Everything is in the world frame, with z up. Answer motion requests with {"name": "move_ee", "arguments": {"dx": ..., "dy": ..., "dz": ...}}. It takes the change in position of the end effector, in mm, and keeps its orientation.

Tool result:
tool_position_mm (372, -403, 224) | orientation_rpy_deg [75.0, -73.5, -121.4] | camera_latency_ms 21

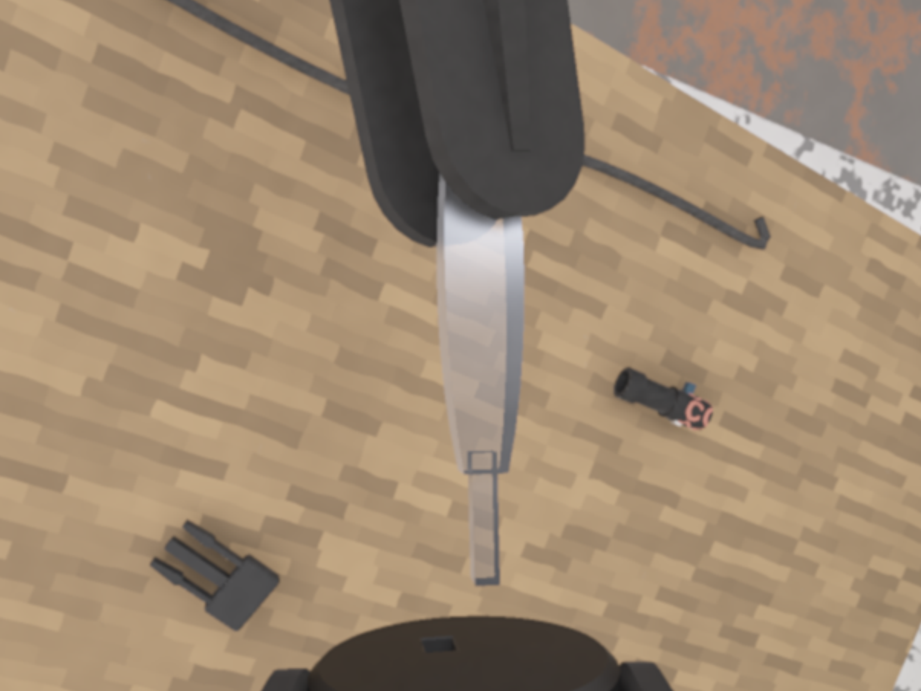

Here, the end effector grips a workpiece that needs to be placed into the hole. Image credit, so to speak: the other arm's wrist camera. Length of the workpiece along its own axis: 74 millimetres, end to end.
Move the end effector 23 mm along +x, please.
{"name": "move_ee", "arguments": {"dx": 23, "dy": 0, "dz": 0}}
